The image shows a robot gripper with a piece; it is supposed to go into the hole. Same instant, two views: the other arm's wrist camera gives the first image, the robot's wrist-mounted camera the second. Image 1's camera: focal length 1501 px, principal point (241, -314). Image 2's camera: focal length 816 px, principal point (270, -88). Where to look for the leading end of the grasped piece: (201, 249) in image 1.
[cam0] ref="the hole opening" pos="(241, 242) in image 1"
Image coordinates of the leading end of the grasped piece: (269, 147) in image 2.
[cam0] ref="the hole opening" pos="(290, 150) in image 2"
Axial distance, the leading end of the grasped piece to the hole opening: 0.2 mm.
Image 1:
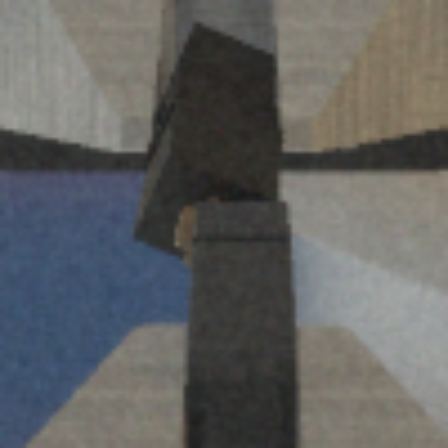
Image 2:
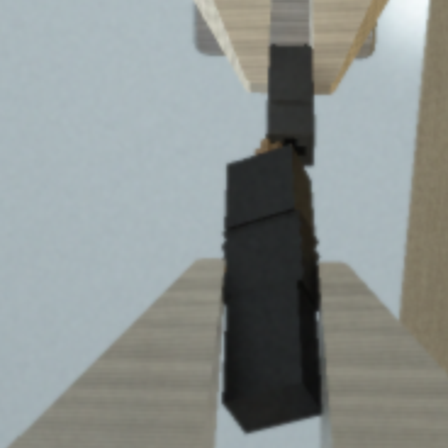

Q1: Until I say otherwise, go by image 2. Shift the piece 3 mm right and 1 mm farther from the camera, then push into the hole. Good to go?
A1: No. Turn the piece 23° clockwise, as seen from its rear end. Then make that move, and slide it straight in.
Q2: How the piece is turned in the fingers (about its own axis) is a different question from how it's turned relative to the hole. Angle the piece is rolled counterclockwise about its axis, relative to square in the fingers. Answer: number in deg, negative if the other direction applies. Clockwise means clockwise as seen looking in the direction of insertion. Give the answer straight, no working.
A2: +23
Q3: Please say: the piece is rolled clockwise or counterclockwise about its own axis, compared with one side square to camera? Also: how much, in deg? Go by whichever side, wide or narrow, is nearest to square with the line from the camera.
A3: Hard to tell from this view: probably between 10° counterclockwise and 38° counterclockwise. I'd look again from closer, or from another side.
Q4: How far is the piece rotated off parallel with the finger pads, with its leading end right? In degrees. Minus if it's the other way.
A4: -2
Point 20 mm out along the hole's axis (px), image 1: (241, 143)
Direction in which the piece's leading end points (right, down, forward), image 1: [-0.03, 0.13, -0.99]
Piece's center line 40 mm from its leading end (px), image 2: (272, 394)
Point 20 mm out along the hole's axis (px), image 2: (290, 254)
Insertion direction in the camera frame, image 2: [0.02, -0.48, 0.88]
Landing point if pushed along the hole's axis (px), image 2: (269, 146)
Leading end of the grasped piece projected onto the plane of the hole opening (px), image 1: (201, 251)
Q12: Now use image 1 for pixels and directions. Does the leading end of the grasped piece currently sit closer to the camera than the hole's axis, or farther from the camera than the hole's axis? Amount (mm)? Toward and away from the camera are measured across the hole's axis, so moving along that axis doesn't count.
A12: Farther, 1 mm
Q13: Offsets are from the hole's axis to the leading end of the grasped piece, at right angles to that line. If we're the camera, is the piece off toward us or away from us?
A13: away from us
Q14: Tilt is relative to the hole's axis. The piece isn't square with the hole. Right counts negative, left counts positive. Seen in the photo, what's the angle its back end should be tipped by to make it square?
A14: 2°
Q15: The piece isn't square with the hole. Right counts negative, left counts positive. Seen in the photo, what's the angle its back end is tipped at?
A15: -2°
